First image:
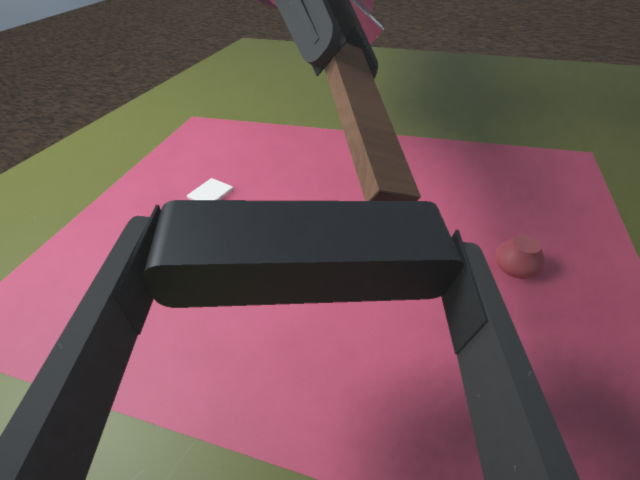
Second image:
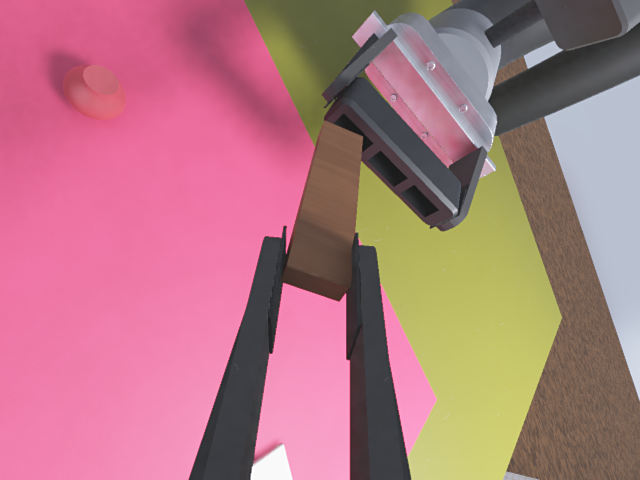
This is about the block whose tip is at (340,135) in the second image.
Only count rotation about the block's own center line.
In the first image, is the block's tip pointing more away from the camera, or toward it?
toward
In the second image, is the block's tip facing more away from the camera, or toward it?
away
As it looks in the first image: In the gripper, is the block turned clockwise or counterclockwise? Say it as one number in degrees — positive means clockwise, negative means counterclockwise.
-16
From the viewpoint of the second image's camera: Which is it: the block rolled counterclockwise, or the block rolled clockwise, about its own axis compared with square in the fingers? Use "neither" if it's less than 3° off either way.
clockwise
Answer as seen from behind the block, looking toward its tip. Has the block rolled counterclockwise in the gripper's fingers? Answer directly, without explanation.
no
